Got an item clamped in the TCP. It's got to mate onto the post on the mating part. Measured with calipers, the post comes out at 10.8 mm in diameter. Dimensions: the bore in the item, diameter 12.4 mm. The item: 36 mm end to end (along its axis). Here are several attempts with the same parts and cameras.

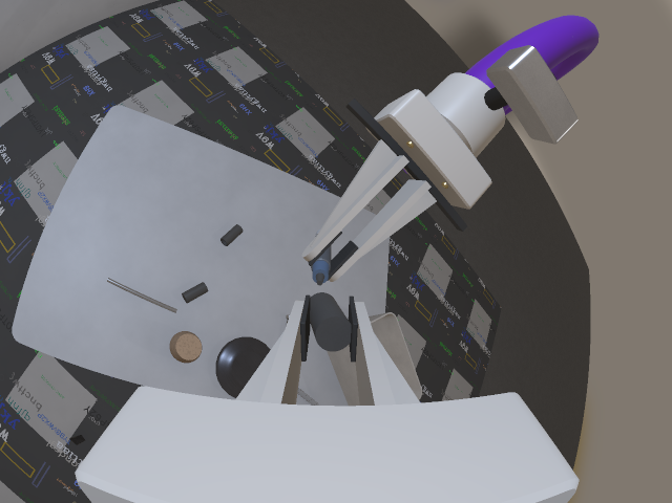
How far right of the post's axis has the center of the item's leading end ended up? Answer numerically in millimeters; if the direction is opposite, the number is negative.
+1.7
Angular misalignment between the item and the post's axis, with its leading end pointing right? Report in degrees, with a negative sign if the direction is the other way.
-10
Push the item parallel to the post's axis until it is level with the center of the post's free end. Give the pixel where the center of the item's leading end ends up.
(322, 286)
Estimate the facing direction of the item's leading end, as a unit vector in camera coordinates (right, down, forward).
[-0.20, -0.16, 0.97]

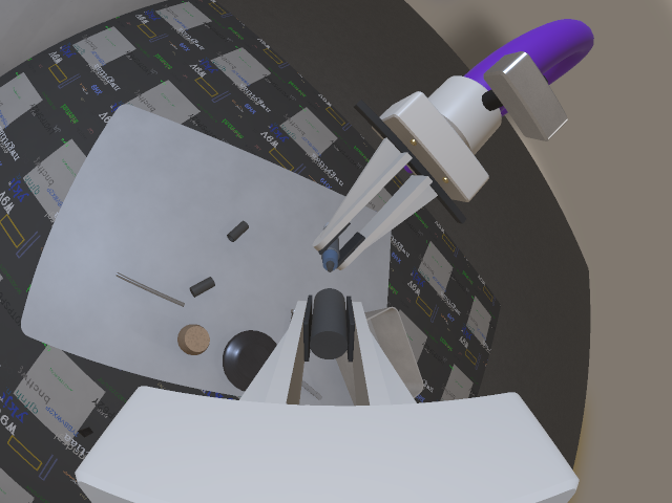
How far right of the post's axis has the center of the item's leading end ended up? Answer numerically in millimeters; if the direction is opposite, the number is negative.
0.0
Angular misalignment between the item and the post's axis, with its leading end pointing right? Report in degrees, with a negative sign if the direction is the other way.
0
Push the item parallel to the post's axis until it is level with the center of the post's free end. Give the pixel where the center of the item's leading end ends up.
(330, 270)
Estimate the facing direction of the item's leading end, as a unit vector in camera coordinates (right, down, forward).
[-0.01, -0.40, 0.92]

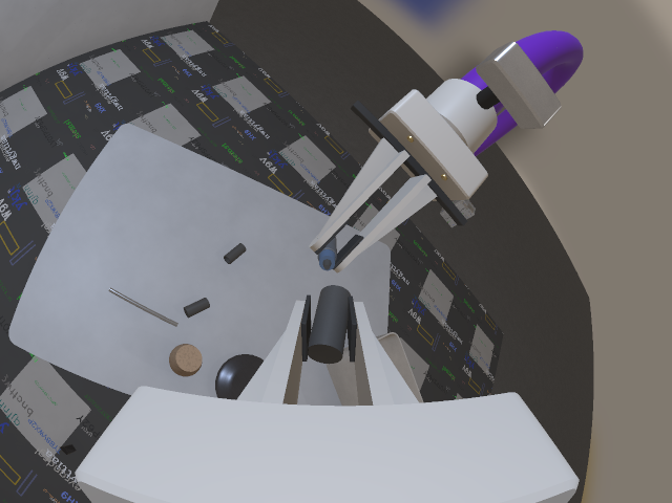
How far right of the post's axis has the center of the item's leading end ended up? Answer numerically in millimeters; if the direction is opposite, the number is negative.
+4.9
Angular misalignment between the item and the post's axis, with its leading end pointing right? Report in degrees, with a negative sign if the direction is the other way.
+8
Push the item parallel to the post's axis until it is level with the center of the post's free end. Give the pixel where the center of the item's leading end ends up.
(335, 277)
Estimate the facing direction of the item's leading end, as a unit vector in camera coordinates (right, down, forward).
[0.14, -0.63, 0.76]
